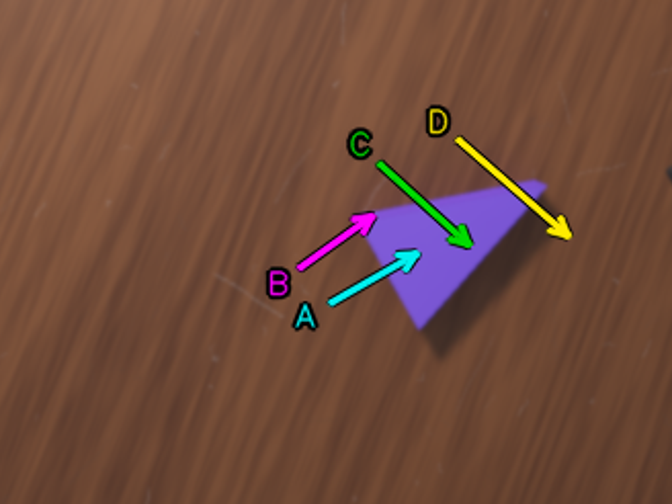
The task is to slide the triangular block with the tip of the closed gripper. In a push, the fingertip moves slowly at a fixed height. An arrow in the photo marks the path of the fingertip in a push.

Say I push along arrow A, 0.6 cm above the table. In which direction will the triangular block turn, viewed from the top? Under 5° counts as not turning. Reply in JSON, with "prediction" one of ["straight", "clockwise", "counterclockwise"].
{"prediction": "straight"}
